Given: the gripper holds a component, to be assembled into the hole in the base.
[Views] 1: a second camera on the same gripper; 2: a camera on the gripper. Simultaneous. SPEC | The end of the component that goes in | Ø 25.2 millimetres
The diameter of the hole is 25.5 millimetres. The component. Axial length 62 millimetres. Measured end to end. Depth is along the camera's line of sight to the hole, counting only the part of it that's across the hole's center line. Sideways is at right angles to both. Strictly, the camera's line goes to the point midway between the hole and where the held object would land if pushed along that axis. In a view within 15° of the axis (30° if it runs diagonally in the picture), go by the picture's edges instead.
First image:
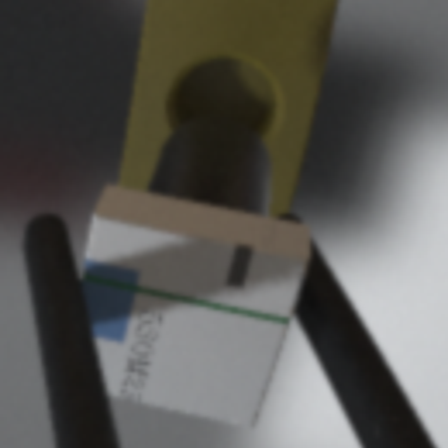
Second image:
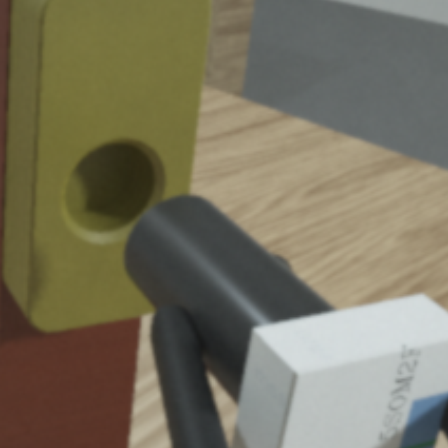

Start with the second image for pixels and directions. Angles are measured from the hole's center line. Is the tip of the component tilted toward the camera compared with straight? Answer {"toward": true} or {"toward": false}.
{"toward": true}
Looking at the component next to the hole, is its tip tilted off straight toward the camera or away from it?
Its tip is tilted off toward the camera.
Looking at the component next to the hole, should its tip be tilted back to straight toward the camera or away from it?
Its tip should be tilted back away from the camera.
